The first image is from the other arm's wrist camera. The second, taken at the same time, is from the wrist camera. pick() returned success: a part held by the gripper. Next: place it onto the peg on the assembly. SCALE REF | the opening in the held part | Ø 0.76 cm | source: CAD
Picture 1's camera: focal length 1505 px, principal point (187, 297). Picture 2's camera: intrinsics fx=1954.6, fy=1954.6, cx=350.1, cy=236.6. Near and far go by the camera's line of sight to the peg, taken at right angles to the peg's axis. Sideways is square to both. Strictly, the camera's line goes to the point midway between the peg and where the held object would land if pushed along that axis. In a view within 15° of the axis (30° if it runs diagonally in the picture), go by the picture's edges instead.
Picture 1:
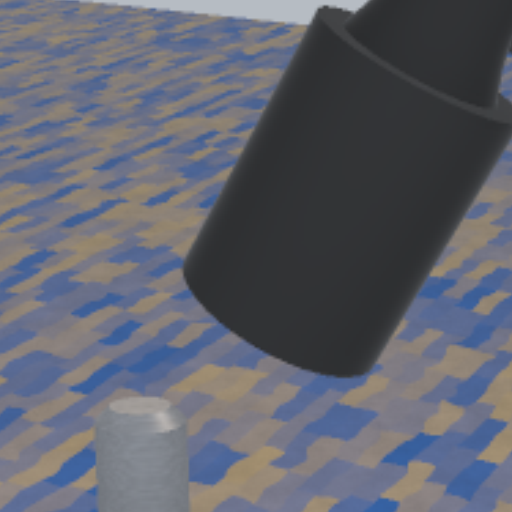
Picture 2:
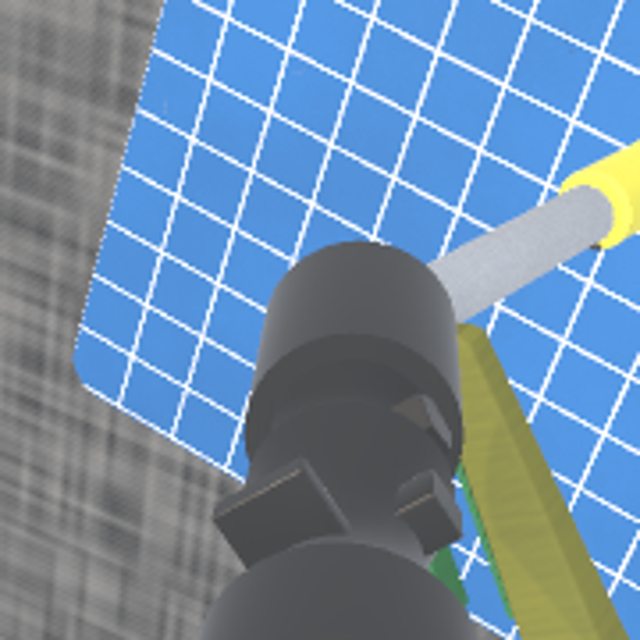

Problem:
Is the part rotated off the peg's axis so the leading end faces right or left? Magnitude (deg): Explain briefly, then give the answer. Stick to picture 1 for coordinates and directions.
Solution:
Leading end at (277, 314)
20 mm back along its center line: (399, 99)
If it were straight, that would be at (273, 63)
The difference has a component of 122.2 px right
At about 13.07 px/mm, that's 122.2 / 13.07 = 9.3 mm
Its tail end leans asin(9.3 / 20) = 28° that way, so its leading end points left
=> left, 28 degrees

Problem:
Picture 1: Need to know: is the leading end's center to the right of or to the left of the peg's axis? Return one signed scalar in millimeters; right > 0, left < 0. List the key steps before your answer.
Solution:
Leading end at (277, 314), peg at (140, 405)
Gap along the axis ≈ 6.0 mm
Pushed straight on, it lands at (278, 386)
Its miss has a component of 139.1 px right
Scale that way ≈ 12.5 px/mm
Offset = 139.1 / 12.5 = 11.1 mm
=> 11.1

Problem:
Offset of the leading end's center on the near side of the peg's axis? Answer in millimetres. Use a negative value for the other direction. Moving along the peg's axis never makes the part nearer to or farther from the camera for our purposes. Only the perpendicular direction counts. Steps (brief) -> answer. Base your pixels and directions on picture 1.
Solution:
Picture 1: leading end at (277, 314), peg at (140, 405)
Picture 2: leading end at (360, 330), peg at (310, 368)
Let g be the gap along the axis, d the offset away from picture 1's camera, and s the offset to the right in picture 1
s ≈ 11.1 mm
In picture 1 it looks 6.8 mm out along the axis: 0.96 g + 0.29 d - 0.01 s = 6.8
In picture 2 it looks -0.8 mm across the axis (down is positive): -0.96 d + 0.29 s = -0.8
Solving: g = 5.9 mm, d = 4.2 mm
=> -4.2

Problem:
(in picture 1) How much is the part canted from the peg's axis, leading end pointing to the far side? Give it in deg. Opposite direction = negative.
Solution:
12
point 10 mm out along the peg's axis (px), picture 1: (135, 281)
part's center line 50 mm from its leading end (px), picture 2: (342, 603)
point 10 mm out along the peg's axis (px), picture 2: (251, 401)
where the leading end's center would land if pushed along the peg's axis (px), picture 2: (394, 312)

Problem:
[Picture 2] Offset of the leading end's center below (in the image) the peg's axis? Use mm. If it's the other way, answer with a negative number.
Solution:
-0.8
